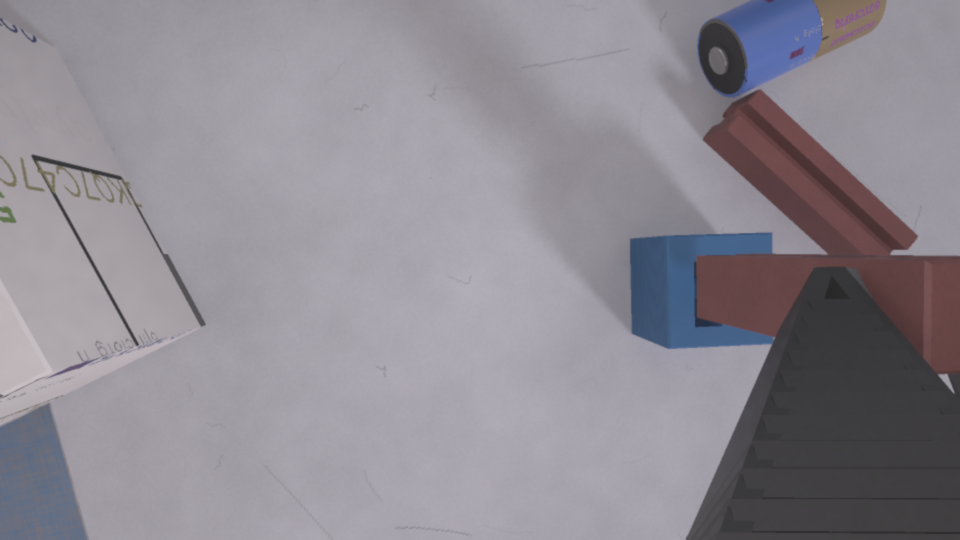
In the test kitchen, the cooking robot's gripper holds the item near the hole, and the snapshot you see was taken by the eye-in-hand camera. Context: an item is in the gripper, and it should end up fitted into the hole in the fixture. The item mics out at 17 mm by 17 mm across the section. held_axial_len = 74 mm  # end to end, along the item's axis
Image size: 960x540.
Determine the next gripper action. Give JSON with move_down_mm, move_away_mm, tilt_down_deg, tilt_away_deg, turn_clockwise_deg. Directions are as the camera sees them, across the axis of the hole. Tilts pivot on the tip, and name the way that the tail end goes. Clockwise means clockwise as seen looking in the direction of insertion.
{"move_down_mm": 2.2, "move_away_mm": 5.9, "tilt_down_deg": 0, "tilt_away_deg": -1, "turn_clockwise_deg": 0}
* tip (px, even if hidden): (725, 285)
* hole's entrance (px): (726, 293)
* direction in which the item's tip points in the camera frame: [-0.09, -0.05, 0.99]
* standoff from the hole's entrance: 10.3 mm
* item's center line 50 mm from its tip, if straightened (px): (857, 299)
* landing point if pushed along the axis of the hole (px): (707, 283)
